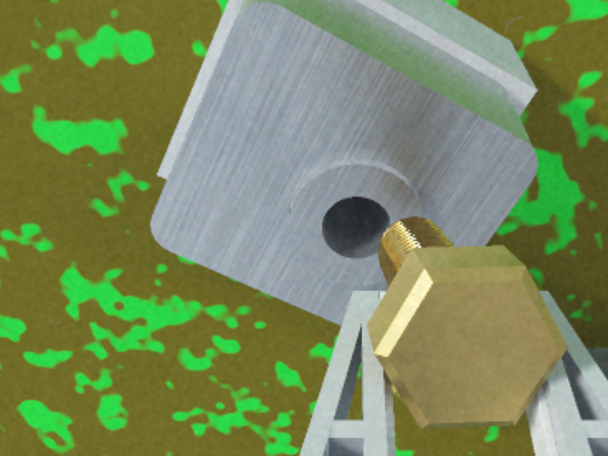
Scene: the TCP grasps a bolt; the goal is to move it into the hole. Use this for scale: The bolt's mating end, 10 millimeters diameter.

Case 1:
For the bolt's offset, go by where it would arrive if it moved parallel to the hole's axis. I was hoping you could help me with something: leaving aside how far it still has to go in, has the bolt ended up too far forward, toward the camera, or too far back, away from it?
forward

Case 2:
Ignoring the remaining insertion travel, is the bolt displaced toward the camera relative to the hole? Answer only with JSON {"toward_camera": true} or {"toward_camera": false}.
{"toward_camera": true}

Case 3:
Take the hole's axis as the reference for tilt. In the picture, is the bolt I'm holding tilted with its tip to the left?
Yes

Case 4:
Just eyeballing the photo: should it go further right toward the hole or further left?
It should go further left.

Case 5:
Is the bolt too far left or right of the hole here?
right

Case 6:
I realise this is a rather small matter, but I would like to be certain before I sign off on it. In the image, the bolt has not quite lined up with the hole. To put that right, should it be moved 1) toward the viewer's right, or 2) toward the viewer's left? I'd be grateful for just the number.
2

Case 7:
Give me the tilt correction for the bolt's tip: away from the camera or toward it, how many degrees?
Toward the camera, 17°

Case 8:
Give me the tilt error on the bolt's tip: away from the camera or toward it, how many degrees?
Away from the camera, 17°
